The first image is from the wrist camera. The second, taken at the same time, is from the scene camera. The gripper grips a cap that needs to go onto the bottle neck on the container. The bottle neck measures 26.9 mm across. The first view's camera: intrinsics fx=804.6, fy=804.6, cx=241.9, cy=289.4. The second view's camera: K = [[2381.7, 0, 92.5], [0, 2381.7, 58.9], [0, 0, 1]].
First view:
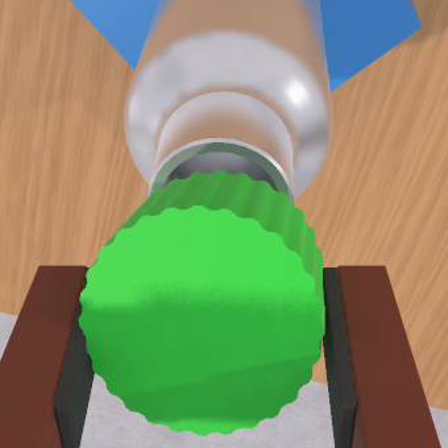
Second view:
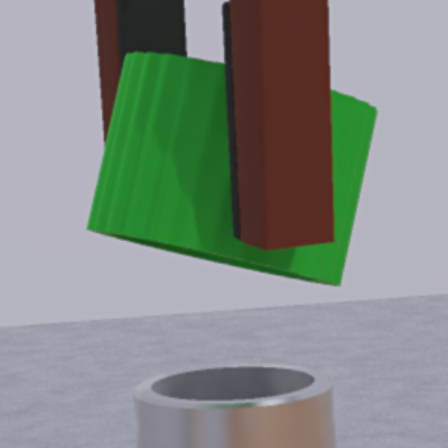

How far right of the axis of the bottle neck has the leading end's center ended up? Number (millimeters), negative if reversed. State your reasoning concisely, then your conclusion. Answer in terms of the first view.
Leading end at (220, 272), bottle neck at (220, 205)
Gap along the axis ≈ 17.4 mm
Pushed straight on, it lands at (225, 216)
Its miss has a component of 6.0 px right
Scale that way ≈ 5.44 px/mm
Offset = 6.0 / 5.44 = 1.1 mm
Answer: 1.1
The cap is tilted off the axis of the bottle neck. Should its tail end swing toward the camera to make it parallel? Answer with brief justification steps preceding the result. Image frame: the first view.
Leading end at (220, 272)
20 mm back along its center line: (203, 316)
If it were straight, that would be at (212, 353)
The difference has a component of 31.7 px toward the camera
At about 5.12 px/mm, that's 31.7 / 5.12 = 6.2 mm
Its tail end leans asin(6.2 / 20) = 18° that way, so its leading end points away from the camera
Answer: no
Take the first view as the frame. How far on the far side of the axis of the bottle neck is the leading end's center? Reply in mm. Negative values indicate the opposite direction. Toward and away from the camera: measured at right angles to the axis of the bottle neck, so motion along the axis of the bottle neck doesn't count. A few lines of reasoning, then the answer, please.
The first view: leading end at (220, 272), bottle neck at (220, 205)
The second view: leading end at (212, 257), bottle neck at (232, 383)
Let g be the gap along the axis, d the offset away from the first view's camera, and s the offset to the right in the first view
s ≈ 1.1 mm
In the first view it looks 11.1 mm out along the axis: 0.54 g + 0.84 d - 0.01 s = 11.1
In the second view it looks 16.7 mm out along the axis: 0.98 g - 0.06 d - 0.19 s = 16.7
Solving: g = 17.4 mm, d = 2.1 mm
Answer: 2.1
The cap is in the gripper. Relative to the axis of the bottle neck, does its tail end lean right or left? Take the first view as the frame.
left
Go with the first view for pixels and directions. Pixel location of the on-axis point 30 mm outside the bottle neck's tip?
(209, 310)
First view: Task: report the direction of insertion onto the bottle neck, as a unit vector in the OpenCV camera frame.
[0.03, -0.62, 0.79]
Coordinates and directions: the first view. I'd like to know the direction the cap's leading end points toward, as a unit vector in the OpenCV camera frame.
[0.09, -0.33, 0.94]
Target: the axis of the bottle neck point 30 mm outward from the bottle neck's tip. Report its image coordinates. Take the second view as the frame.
(220, 161)
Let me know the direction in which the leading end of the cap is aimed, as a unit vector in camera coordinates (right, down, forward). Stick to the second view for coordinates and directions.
[-0.22, 0.97, -0.10]
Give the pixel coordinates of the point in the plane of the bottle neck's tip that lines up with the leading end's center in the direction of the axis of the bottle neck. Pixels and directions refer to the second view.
(220, 386)
